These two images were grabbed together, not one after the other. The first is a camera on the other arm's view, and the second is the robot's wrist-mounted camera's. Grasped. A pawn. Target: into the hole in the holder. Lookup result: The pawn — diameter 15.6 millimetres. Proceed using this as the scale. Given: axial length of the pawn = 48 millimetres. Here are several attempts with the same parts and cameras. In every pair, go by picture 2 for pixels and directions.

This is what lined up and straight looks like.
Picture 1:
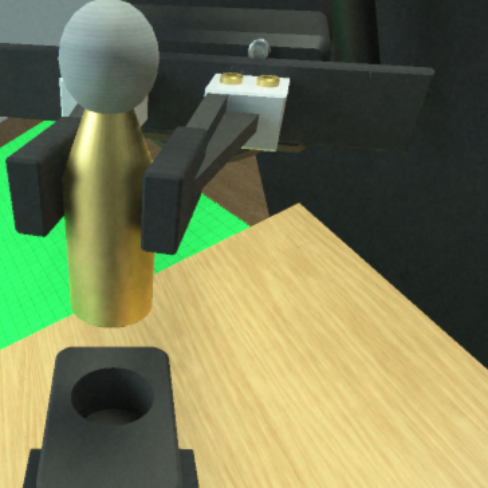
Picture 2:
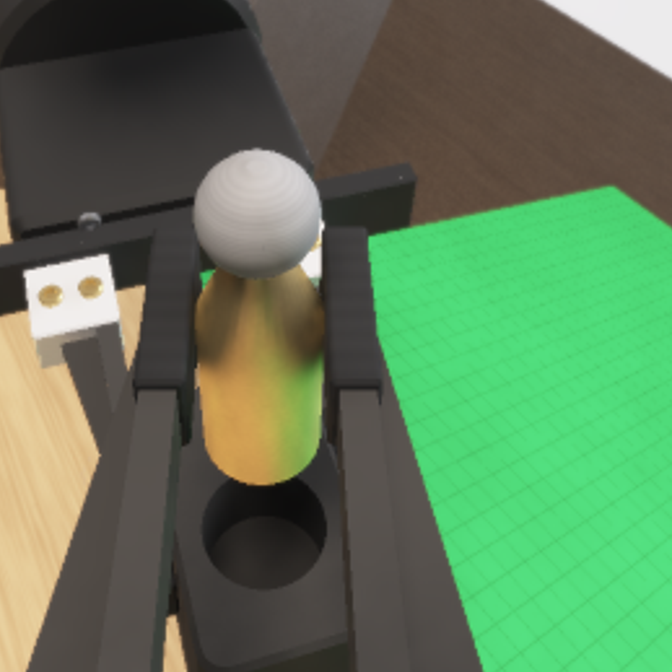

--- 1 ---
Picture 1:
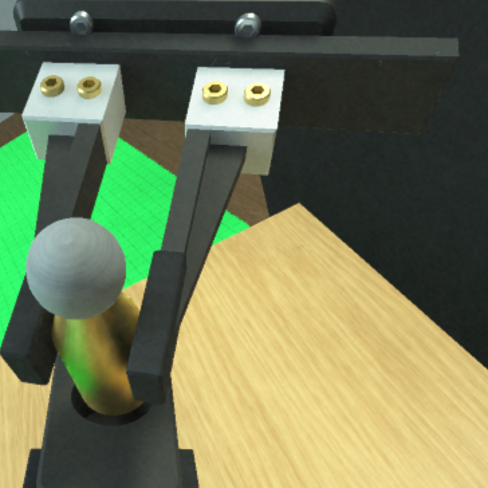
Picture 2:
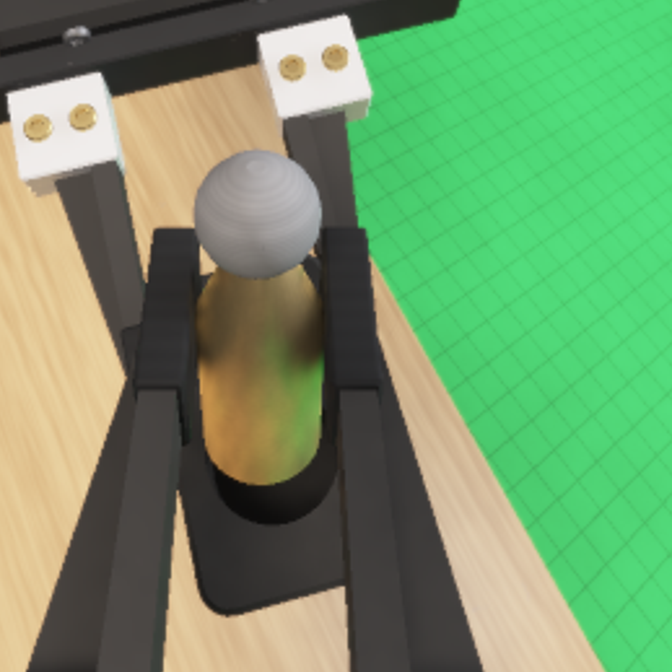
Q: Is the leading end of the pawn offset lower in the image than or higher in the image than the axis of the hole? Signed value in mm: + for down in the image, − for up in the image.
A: -2
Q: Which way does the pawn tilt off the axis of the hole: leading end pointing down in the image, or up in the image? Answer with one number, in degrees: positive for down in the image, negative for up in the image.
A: 25.8
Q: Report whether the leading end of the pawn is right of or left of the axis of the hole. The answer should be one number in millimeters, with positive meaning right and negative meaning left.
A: -1
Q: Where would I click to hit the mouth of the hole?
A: (271, 451)

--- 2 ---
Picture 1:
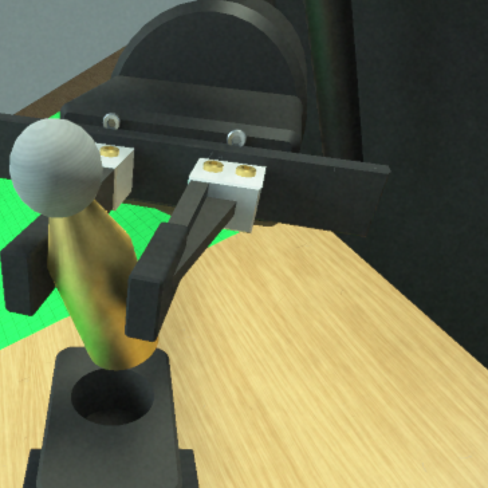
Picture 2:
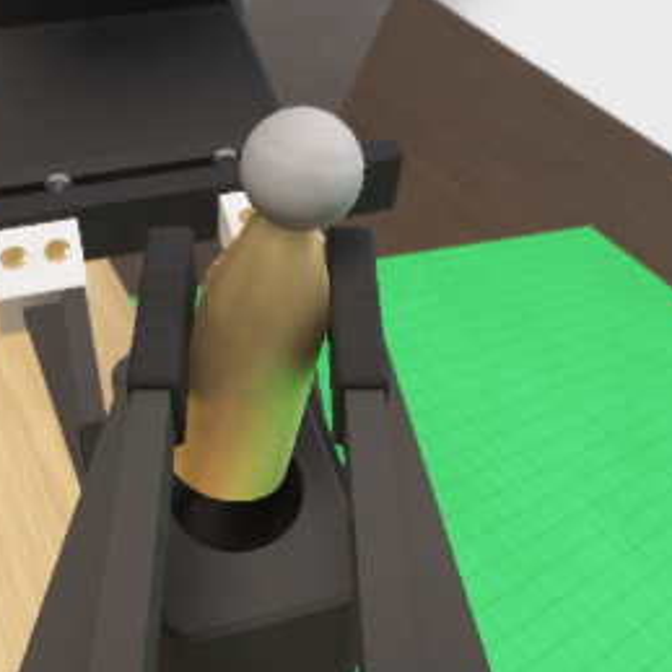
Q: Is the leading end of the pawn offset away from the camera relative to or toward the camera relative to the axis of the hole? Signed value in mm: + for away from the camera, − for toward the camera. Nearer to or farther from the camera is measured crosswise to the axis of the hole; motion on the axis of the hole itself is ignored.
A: -4
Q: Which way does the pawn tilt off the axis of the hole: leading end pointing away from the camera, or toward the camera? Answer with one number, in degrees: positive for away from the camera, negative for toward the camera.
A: -14.2
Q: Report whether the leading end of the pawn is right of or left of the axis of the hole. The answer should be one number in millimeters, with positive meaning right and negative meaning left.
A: -1
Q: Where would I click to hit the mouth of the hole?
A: (235, 487)

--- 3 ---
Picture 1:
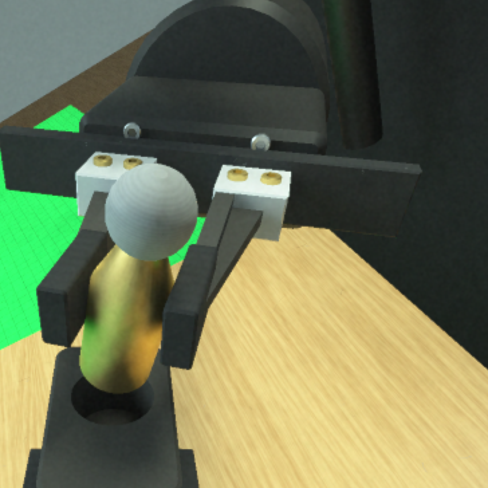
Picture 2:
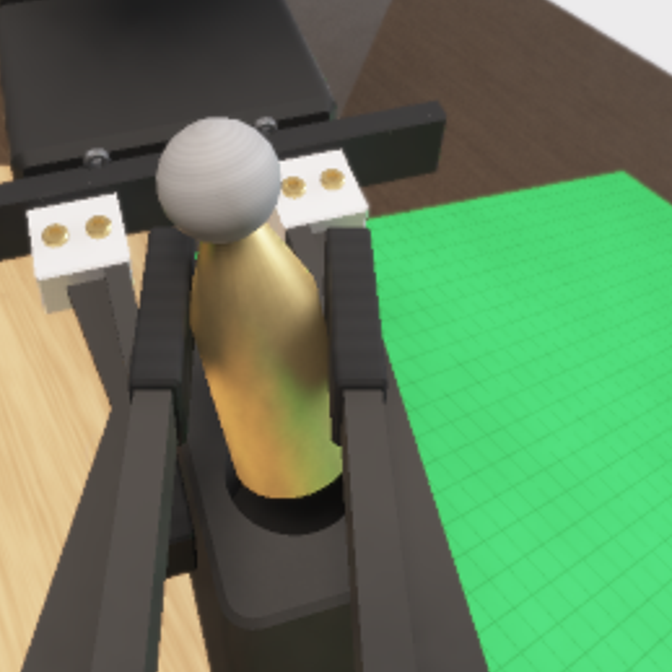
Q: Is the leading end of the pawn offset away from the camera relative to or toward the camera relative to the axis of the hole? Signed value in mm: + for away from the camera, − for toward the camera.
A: -2
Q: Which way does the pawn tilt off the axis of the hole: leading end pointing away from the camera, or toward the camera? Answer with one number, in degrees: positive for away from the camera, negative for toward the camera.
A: -12.5
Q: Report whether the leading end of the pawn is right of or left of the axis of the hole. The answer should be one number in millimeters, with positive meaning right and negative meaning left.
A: 0
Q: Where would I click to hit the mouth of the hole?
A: (293, 468)
